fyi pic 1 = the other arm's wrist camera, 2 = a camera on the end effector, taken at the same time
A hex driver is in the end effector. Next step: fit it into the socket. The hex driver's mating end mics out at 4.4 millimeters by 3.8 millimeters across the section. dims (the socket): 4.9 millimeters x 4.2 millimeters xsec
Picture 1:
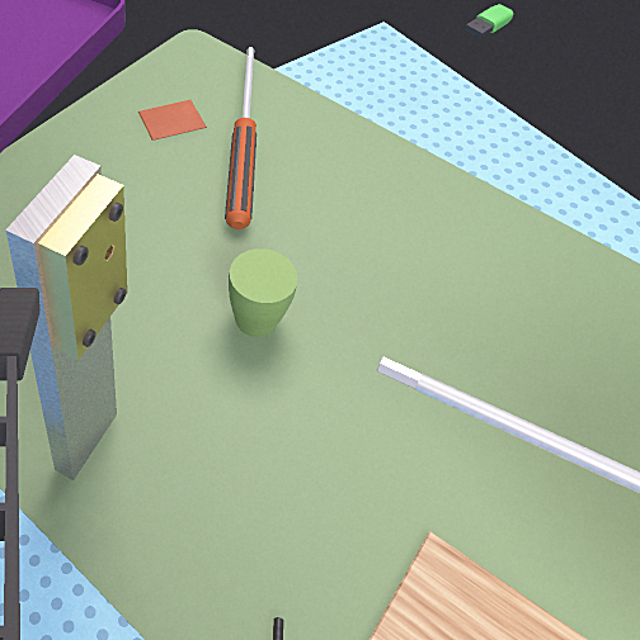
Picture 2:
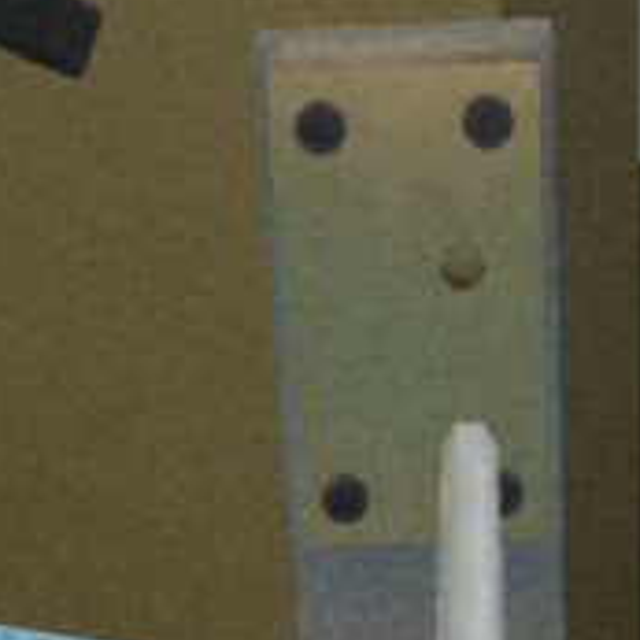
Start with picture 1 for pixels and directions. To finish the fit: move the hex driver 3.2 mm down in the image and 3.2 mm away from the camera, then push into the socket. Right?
Not yet. Roll the hex driver 2° counterclockwise, as seen from its back end. Then make that move, and slide it straight in.
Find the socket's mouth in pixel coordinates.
(109, 252)
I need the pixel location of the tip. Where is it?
(379, 363)
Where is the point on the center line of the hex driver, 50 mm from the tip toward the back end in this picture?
(589, 460)
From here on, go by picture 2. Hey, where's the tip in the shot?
(469, 447)
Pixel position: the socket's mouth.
(462, 269)
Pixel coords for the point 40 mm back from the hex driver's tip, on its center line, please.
(469, 626)
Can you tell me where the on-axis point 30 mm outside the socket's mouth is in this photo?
(462, 341)
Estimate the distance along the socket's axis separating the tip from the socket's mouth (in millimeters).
79.5 mm
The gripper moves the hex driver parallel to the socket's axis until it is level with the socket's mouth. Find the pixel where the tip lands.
(469, 226)
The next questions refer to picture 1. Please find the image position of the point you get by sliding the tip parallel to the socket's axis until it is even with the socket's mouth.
(110, 241)
